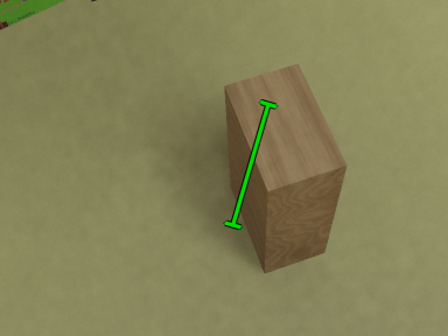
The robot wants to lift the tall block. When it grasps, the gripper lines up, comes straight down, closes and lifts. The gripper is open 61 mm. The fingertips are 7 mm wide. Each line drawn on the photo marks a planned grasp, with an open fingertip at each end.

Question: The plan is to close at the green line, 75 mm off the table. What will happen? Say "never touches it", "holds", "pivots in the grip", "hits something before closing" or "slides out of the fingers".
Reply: hits something before closing
